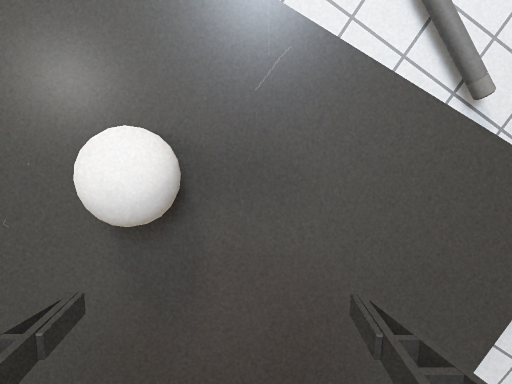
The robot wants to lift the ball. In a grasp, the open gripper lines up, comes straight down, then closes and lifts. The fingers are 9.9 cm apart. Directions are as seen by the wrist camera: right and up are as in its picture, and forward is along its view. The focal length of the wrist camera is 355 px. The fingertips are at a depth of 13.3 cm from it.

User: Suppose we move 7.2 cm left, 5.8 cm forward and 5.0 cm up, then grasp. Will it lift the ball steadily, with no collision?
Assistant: Yes

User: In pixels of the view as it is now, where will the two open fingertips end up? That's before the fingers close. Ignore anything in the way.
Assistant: [2, 175] and [188, 178]

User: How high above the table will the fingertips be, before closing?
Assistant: 3.4 cm

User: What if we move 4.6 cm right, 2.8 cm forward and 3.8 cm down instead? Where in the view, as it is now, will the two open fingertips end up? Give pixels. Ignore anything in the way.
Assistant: [217, 367] and [434, 367]

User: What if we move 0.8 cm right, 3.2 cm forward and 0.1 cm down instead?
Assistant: [136, 283] and [349, 284]

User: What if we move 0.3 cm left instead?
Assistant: [76, 302] and [341, 304]
